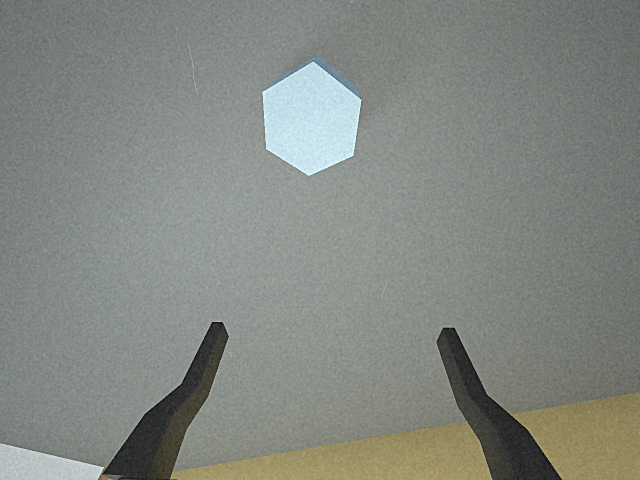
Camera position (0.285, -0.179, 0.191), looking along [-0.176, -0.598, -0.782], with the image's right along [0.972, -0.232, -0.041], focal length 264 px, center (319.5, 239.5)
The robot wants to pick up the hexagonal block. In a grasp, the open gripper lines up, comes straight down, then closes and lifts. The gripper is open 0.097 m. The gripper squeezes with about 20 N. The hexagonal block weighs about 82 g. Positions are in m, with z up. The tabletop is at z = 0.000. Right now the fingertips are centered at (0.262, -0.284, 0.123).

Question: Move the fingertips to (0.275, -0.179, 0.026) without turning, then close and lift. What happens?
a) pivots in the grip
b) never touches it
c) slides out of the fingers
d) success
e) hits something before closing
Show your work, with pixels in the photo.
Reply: Open fingertips: (218, 37) and (414, 32)
Their height above the table: 0.026 m
Way in: clear.
Between the pads: nothing. They close 0.004 m to the side of it.
Answer: b

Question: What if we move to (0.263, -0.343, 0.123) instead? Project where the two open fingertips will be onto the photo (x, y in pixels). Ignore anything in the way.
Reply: (271, 385) and (437, 390)
